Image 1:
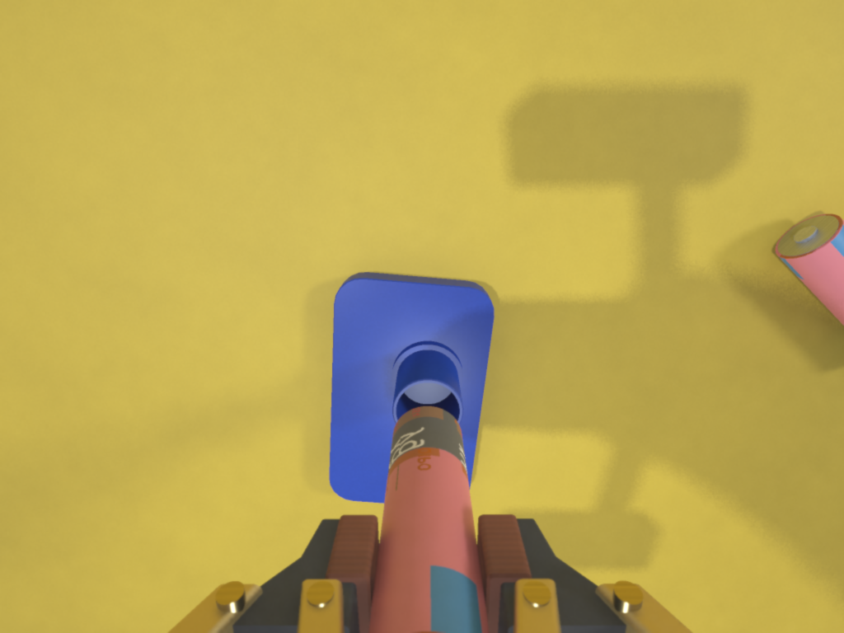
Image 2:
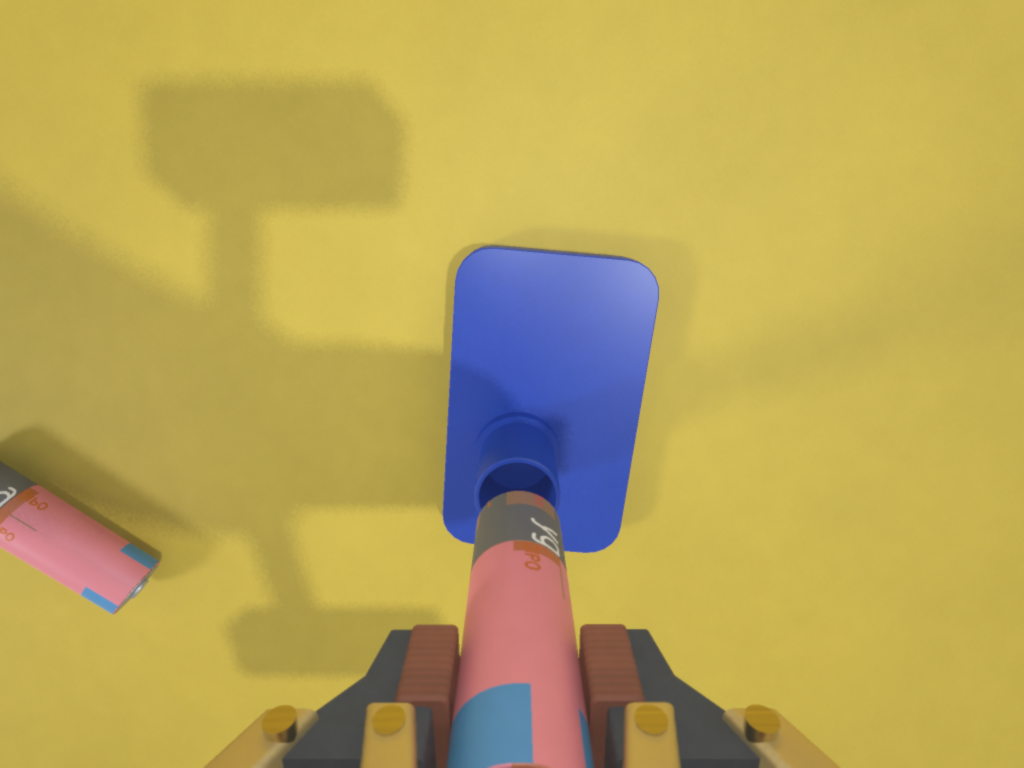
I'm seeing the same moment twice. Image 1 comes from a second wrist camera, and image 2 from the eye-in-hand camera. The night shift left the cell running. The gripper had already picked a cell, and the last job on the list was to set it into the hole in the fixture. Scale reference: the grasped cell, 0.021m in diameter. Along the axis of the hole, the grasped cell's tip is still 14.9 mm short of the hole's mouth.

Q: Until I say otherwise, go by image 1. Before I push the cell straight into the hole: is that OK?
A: Yes. It's lined up and straight, so guide it straight in.
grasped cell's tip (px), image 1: (427,436)
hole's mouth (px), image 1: (427,411)
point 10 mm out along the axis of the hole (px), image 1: (427,427)
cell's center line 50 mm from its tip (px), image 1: (428,575)
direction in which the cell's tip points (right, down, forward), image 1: [0.01, -0.31, 0.95]
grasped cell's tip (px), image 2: (518,527)
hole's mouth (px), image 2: (517,497)
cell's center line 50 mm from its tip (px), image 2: (519,695)
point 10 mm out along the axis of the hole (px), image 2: (517,517)
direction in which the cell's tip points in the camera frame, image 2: [0.01, -0.31, 0.95]
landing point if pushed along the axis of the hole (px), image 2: (518,497)
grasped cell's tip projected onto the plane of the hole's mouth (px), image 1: (427,411)

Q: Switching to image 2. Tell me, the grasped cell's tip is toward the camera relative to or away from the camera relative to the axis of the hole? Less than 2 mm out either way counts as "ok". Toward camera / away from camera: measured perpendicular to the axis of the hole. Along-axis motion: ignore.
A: ok
